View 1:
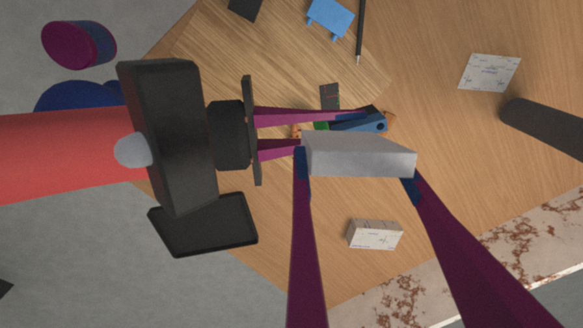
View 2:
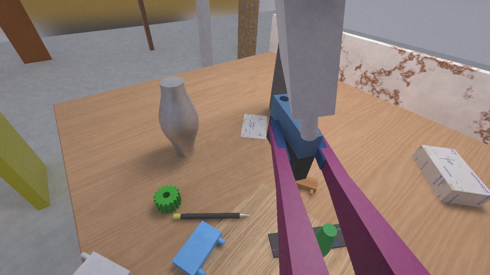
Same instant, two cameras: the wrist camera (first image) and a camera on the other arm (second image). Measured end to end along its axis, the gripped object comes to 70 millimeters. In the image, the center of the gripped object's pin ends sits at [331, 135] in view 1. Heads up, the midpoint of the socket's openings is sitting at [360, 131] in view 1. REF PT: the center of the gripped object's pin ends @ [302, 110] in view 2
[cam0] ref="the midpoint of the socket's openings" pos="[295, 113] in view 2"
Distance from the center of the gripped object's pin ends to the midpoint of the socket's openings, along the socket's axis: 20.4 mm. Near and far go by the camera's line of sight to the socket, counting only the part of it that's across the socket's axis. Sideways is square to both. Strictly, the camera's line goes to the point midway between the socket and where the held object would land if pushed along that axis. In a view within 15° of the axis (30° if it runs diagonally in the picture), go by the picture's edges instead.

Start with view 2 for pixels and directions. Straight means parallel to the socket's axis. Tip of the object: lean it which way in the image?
Left
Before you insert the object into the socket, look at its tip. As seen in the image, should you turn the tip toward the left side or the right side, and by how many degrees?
The left side, 14 degrees
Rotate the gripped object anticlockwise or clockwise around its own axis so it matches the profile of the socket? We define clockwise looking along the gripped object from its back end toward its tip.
Anticlockwise
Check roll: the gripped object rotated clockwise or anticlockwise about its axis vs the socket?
Clockwise
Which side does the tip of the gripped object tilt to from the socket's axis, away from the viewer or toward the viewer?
Away
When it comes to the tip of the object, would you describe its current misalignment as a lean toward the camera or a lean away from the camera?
Away
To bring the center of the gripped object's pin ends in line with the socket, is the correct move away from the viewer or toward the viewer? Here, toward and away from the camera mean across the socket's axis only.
Away
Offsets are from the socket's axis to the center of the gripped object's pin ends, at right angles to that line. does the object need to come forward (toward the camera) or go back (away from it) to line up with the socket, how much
back, 27.2 mm
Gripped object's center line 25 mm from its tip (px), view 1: [339, 143]
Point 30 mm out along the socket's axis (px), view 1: [373, 150]
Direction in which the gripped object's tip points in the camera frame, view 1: [-0.04, -0.28, 0.96]
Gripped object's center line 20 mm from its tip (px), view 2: [300, 62]
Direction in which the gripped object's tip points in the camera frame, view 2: [0.21, 0.72, 0.66]
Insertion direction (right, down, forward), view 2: [-0.05, 0.73, 0.68]
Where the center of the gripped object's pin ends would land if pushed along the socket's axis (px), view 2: [291, 146]
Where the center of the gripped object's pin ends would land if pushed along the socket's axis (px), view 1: [327, 124]
